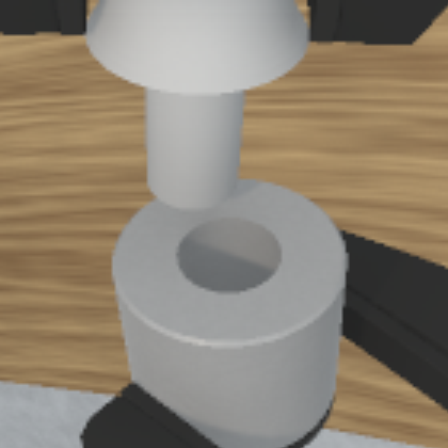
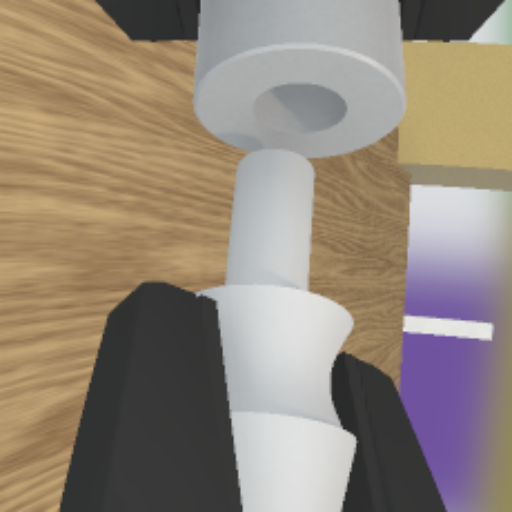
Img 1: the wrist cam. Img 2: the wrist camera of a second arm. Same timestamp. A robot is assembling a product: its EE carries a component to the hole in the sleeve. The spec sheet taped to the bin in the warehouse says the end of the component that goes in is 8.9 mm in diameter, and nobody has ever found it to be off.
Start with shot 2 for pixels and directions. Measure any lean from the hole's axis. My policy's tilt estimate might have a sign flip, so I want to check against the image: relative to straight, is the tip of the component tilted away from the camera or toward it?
The tip is tilted away from the camera.
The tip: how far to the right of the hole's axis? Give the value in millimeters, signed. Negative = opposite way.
-2.6
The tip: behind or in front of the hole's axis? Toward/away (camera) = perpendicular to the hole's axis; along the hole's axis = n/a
behind
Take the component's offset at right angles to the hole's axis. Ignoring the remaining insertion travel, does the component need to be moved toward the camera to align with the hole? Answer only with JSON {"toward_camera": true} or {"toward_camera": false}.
{"toward_camera": true}
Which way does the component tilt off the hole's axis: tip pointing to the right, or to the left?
right
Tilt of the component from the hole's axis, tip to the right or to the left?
right
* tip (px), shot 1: [192, 180]
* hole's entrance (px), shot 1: [229, 254]
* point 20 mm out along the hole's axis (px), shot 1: [221, 100]
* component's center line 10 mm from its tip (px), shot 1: [194, 106]
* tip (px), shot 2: [276, 168]
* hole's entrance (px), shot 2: [299, 109]
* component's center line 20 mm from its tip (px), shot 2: [263, 326]
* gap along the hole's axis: 3.4 mm
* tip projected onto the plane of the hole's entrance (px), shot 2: [276, 144]
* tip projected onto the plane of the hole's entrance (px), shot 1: [194, 204]
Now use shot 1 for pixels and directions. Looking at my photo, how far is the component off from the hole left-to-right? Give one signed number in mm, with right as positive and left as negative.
-3.1 mm
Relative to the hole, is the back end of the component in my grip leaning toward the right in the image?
Yes
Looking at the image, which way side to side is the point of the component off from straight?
Left
